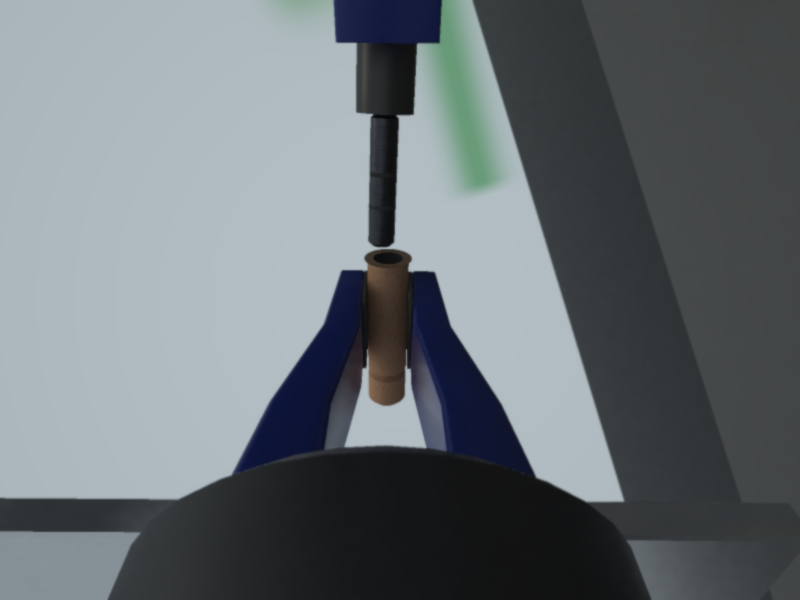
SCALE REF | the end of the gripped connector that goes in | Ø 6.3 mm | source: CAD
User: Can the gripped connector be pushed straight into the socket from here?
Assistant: Not yet. Swing the gripped connector's tail end 6° to the near side, pivoting on its leading end. Move the gripped connector 0.0017 m right and 0.0032 m to the near side. Then push it straight in.
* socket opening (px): (388, 258)
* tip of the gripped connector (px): (381, 245)
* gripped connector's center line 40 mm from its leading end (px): (386, 63)
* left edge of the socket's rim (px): (373, 258)
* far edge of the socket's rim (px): (388, 252)
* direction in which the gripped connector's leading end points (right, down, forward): [-0.04, 0.93, 0.38]
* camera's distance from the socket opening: 12.5 cm
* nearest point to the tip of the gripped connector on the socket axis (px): (388, 250)
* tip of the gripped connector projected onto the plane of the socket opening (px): (381, 252)
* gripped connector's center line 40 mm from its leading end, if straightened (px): (381, 63)
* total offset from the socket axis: 0.0036 m
